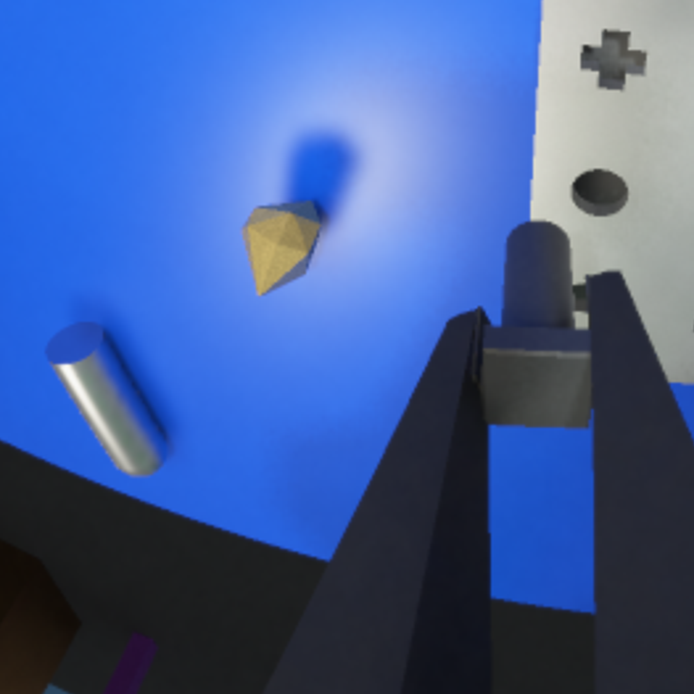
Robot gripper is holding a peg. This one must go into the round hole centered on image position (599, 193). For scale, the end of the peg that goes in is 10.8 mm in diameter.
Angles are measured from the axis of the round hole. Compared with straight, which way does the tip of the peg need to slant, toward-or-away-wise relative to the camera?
Toward the camera
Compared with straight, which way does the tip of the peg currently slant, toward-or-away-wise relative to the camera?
Away from the camera
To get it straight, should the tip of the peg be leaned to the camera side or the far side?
Lean it 4° to the camera side.
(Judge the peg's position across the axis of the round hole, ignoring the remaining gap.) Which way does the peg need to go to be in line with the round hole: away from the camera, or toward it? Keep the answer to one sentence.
It needs to go away from the camera.
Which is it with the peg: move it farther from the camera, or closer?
Move it farther from the camera, 12.9 mm.
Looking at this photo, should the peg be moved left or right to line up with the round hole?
It should be moved right.
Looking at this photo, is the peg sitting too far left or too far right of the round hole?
It's sitting too far left.
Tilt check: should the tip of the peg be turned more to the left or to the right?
right
